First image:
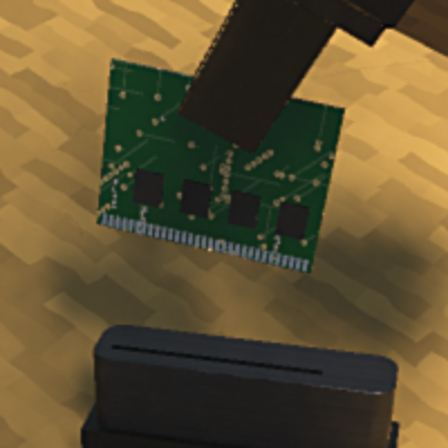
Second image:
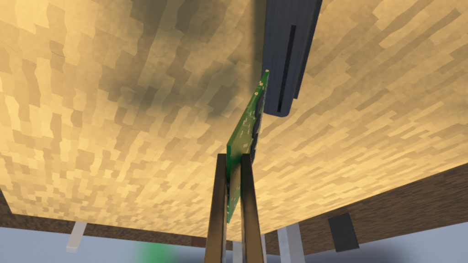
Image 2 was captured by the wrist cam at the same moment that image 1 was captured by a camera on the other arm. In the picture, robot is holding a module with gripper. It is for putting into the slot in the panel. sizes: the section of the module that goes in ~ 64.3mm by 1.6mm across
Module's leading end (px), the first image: (203, 248)
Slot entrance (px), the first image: (215, 359)
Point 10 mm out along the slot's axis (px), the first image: (215, 330)
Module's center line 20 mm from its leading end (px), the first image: (212, 183)
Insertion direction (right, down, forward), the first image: [-0.02, 0.83, 0.56]
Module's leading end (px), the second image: (260, 120)
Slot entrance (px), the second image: (284, 76)
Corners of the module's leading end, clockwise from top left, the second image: (266, 71), (269, 72), (256, 154), (254, 153)
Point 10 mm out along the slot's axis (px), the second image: (281, 87)
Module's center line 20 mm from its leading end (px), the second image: (248, 146)
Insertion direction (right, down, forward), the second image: [0.34, -0.76, 0.56]
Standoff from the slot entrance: 33.4 mm
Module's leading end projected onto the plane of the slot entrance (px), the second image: (274, 81)
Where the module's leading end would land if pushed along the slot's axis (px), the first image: (201, 348)
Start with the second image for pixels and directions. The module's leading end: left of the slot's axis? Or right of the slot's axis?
Left
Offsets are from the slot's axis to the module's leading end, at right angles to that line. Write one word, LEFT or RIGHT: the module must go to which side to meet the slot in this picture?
RIGHT
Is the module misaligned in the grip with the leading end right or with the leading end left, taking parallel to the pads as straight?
Right
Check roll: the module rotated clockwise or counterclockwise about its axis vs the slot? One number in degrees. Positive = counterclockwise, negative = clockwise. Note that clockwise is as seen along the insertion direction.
-1.3
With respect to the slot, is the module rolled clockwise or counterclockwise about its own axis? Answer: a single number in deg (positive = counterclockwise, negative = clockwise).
-1.3
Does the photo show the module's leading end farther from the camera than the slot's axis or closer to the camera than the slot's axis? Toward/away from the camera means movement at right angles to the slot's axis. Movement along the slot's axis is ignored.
Farther
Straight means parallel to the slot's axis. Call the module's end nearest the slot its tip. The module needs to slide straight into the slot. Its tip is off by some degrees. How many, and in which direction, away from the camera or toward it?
6.5 degrees, away from the camera.
